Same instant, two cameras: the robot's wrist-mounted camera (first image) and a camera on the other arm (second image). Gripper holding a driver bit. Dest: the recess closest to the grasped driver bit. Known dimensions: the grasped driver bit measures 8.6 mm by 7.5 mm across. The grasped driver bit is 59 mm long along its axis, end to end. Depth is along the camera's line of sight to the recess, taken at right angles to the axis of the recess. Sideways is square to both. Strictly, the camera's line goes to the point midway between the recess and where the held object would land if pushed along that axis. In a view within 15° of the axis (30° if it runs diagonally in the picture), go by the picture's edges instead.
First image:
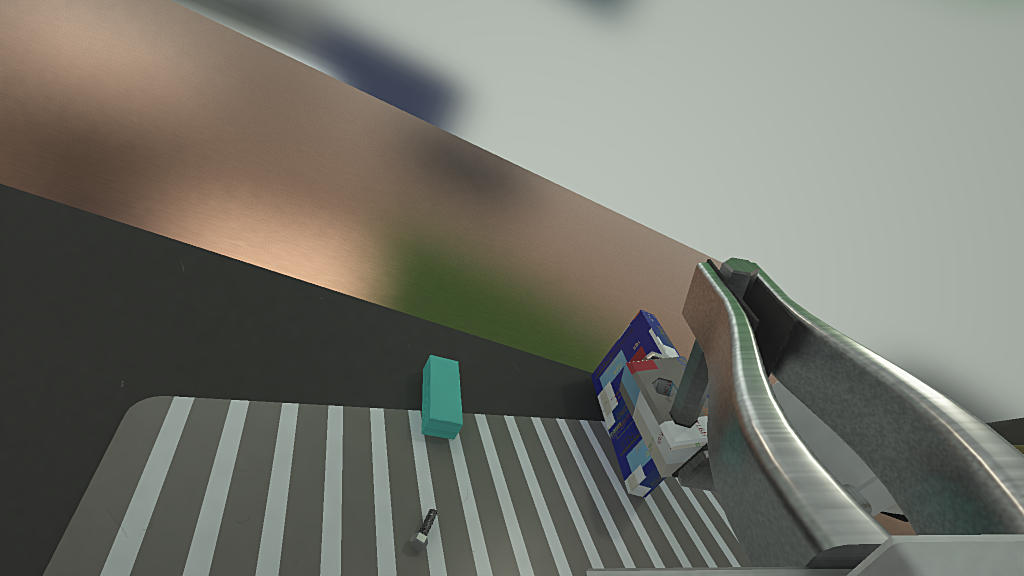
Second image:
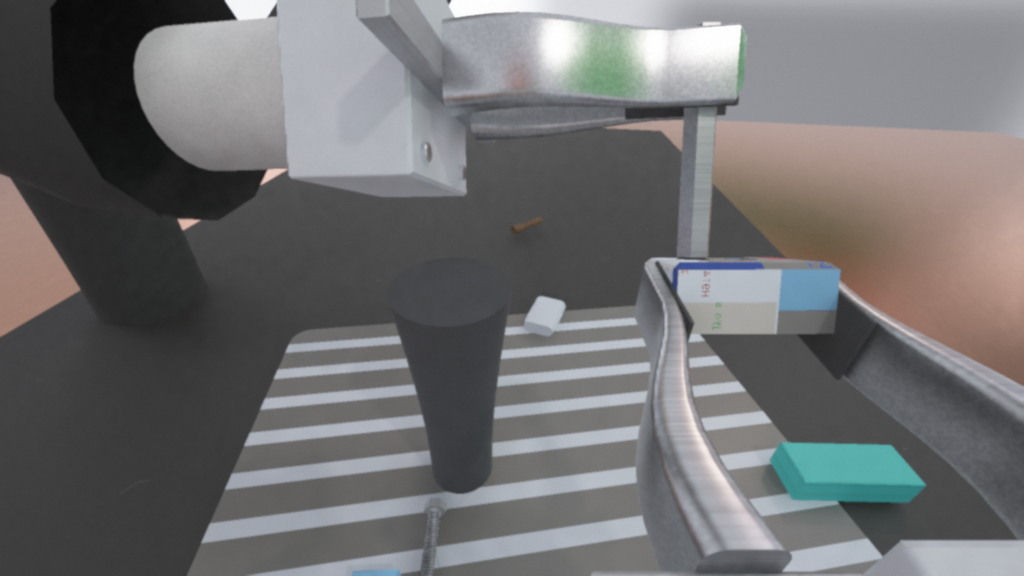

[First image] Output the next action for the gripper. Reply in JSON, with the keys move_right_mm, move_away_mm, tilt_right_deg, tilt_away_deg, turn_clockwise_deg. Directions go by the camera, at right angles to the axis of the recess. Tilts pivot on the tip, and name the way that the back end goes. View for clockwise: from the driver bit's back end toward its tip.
{"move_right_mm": -0.1, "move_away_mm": -0.1, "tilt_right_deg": 0, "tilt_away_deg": 0, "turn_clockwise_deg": 0}
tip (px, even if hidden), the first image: [683, 416]
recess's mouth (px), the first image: [683, 416]
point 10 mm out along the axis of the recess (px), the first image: [690, 396]
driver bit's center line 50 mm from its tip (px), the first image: [729, 294]
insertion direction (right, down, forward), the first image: [-0.01, 0.82, 0.57]
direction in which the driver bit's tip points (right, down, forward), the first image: [-0.01, 0.82, 0.57]
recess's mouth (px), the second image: [692, 259]
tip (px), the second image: [692, 258]
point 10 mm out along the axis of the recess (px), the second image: [694, 222]
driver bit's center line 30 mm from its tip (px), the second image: [698, 145]
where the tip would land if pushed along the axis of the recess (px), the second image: [692, 259]
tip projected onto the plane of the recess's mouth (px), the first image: [683, 416]
